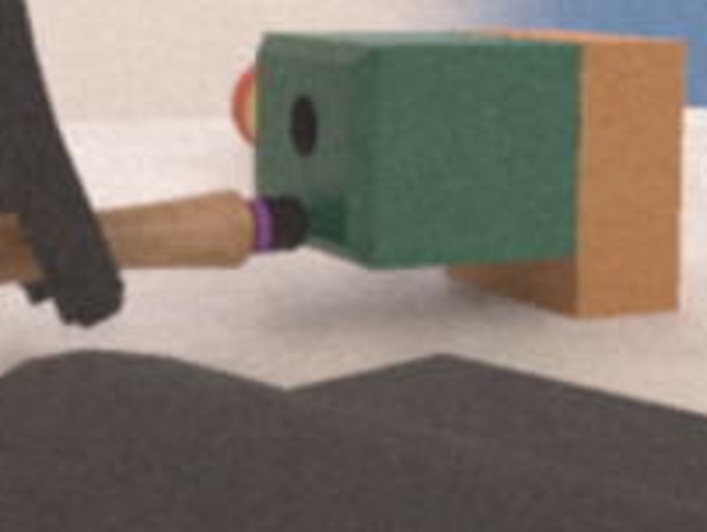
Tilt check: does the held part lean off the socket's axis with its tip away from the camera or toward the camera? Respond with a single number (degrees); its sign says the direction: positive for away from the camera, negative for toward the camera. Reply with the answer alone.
+7

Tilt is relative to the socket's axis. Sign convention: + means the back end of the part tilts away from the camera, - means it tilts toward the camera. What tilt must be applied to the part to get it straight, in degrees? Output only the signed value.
+7
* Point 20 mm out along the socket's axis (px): [118, 131]
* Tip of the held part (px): [294, 222]
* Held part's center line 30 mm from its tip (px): [20, 247]

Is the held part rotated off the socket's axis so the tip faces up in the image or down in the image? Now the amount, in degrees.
Up, 1°
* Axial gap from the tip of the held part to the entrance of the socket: 1 mm
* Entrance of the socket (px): [304, 125]
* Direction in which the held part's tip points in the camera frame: [0.84, 0.00, 0.54]
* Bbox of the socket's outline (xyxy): [289, 94, 318, 157]
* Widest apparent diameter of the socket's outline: 63 px
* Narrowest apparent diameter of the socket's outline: 29 px
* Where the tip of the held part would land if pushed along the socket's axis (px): [304, 222]
